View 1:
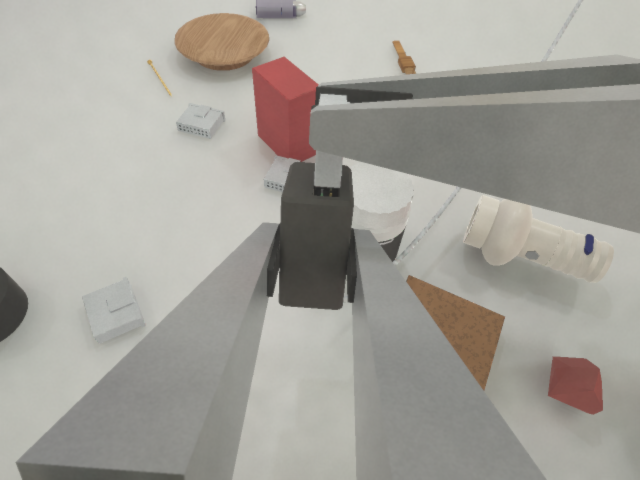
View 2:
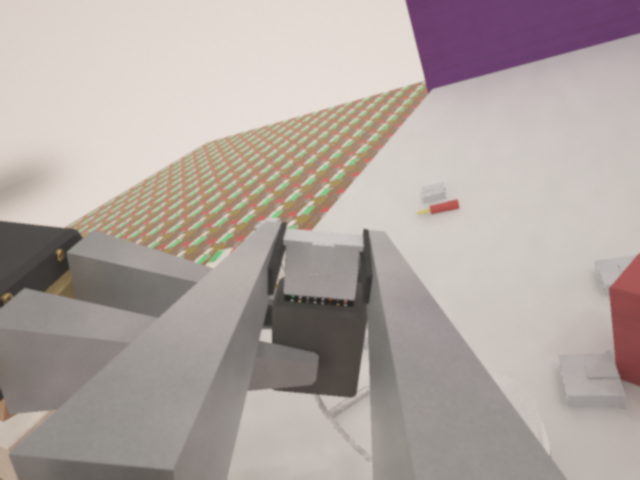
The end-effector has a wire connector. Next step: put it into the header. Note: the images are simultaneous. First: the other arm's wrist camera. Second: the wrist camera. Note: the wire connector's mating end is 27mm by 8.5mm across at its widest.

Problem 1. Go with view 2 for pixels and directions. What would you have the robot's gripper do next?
It's lined up and straight, so guide it straight in.
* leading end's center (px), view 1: (327, 172)
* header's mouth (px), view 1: (327, 180)
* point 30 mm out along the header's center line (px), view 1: (333, 92)
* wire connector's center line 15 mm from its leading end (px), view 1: (331, 129)
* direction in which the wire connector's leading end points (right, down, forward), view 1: [-0.06, 0.87, 0.49]
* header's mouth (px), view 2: (319, 297)
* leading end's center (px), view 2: (319, 291)
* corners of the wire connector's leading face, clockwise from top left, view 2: (286, 282), (354, 288), (354, 300), (283, 294)
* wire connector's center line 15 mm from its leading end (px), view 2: (322, 257)
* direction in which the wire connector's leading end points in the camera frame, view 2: [-0.07, 0.89, 0.46]
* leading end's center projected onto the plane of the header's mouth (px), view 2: (319, 297)
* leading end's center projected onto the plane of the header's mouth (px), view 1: (327, 180)
